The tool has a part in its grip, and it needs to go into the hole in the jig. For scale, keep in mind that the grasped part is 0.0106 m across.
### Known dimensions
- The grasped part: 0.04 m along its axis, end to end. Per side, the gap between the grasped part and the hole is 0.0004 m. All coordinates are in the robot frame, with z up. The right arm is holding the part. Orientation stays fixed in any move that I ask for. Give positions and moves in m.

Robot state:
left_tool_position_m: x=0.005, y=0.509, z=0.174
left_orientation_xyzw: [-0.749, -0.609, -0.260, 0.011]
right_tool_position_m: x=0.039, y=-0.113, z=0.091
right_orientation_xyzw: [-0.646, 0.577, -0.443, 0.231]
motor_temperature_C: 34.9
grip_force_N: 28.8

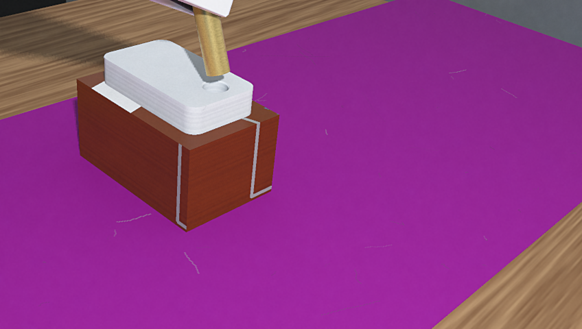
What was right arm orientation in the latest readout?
[-0.646, 0.577, -0.443, 0.231]
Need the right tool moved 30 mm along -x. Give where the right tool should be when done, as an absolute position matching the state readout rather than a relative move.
x=0.009, y=-0.113, z=0.091
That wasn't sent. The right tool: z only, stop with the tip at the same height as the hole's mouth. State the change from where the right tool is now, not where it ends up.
x=0.000, y=0.000, z=-0.009
